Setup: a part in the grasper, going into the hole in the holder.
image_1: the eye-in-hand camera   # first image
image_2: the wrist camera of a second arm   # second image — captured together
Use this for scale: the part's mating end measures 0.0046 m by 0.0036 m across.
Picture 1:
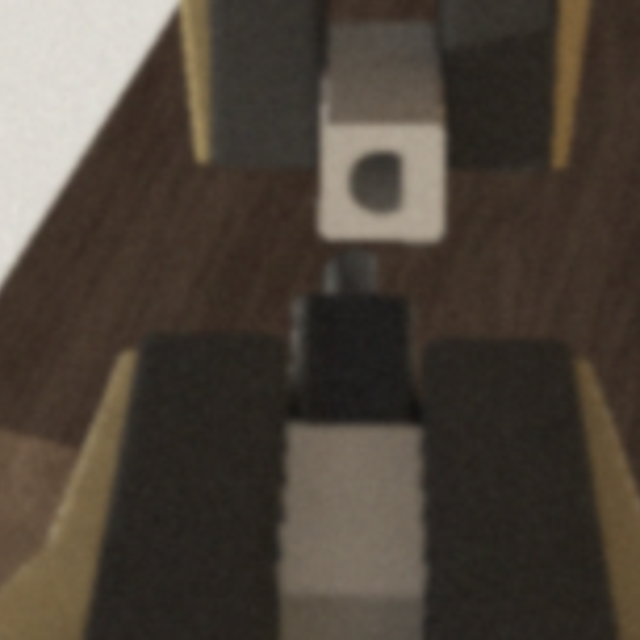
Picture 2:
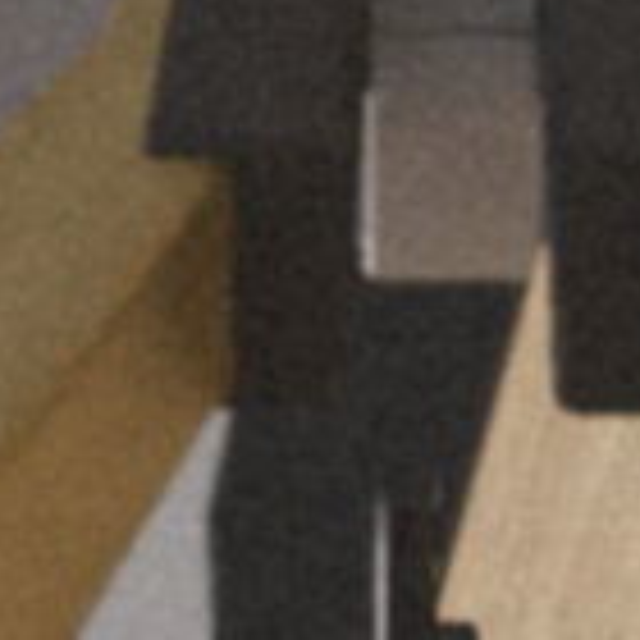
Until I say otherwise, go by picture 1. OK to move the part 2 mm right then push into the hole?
Yes. It's already straight, so go ahead.
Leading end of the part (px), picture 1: x=356, y=278
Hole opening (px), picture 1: x=382, y=182
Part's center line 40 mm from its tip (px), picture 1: x=351, y=602
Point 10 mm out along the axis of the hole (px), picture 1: x=382, y=236
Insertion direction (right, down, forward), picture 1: [0.04, -0.26, 0.96]
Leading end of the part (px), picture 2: x=415, y=484
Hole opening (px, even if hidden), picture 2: x=451, y=232
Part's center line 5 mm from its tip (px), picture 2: x=414, y=558
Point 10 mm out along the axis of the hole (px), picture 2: x=449, y=390
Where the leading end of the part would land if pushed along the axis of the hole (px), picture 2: x=418, y=228
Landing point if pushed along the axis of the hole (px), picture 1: x=357, y=186
